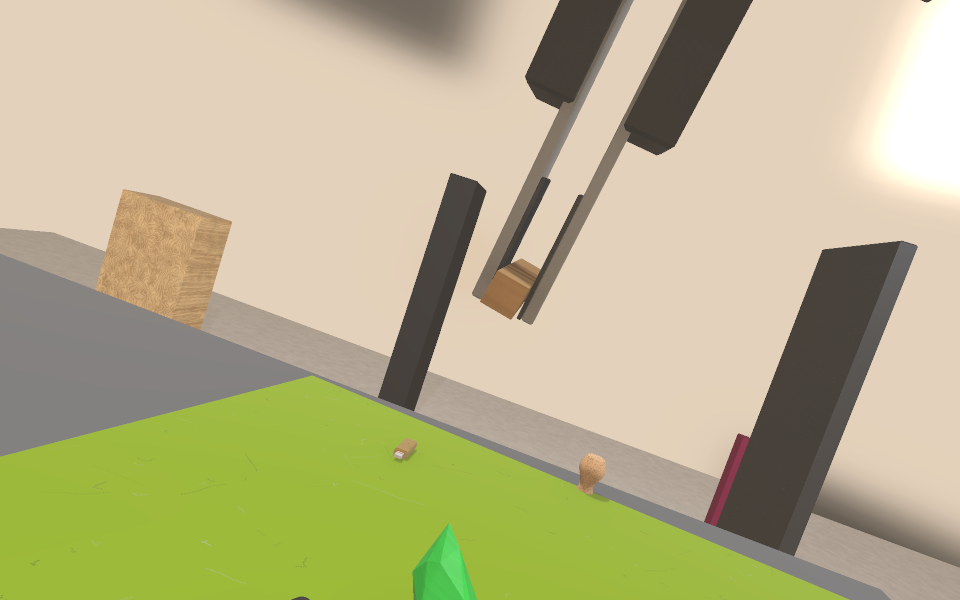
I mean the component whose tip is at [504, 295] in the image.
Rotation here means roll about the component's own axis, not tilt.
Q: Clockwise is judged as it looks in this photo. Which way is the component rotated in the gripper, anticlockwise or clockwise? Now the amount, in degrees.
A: 3° clockwise
